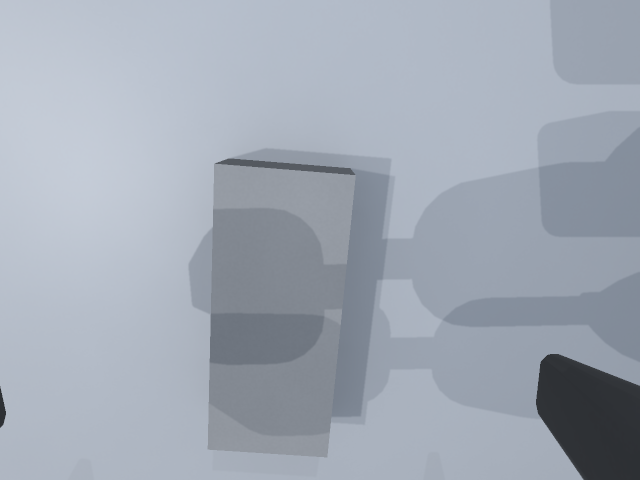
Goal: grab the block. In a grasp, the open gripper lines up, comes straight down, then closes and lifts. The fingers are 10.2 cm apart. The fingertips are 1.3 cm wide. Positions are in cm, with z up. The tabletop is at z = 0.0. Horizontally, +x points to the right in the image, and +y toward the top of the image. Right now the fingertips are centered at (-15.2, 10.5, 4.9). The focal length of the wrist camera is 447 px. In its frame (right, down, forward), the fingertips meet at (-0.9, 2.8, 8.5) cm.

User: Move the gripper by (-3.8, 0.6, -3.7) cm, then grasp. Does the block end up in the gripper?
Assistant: No

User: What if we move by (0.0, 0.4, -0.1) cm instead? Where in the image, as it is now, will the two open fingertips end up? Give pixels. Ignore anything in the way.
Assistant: (3, 369) and (537, 359)

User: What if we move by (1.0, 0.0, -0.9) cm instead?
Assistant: (81, 367) and (566, 358)

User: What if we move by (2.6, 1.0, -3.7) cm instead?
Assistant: (190, 280) and (575, 272)

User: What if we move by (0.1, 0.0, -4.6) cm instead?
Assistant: (115, 301) and (466, 294)

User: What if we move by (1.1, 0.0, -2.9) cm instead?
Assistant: (124, 326) and (526, 318)
